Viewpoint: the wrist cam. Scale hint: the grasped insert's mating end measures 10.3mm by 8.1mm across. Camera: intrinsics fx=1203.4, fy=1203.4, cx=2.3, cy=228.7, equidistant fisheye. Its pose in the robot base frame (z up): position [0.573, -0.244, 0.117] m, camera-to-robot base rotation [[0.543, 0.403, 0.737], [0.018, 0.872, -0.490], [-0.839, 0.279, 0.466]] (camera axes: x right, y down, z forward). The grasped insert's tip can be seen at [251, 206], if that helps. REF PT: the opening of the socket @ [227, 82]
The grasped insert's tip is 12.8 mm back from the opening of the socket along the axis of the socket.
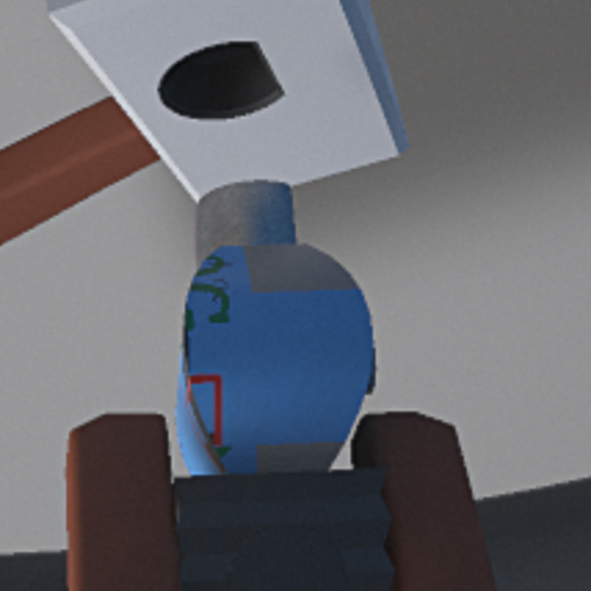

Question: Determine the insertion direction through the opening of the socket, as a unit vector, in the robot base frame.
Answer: [-0.07, -1.00, 0.02]

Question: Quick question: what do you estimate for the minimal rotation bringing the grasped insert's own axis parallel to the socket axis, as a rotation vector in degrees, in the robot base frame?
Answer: [-5, 0, -1]

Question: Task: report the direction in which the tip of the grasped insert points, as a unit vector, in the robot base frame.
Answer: [-0.05, -1.00, -0.07]

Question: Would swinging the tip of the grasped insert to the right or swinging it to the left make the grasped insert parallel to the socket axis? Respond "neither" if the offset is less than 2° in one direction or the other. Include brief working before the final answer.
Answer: Tip at [251, 206]
30 mm back along its center line: [273, 554]
If it were straight, that would be at [309, 549]
The difference has a component of 36.1 px to the left
At about 12.87 px/mm, that's 36.1 / 12.87 = 2.8 mm
Its tail end leans asin(2.8 / 30) = 5° that way, so its tip points to the right
=> left

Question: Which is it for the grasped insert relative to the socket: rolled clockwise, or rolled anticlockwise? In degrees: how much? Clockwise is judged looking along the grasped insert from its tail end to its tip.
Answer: clockwise, 20°

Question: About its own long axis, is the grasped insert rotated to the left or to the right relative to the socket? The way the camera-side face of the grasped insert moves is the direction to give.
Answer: right

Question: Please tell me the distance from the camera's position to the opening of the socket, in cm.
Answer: 11.1 cm

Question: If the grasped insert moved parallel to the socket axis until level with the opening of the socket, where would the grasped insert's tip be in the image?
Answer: [227, 82]
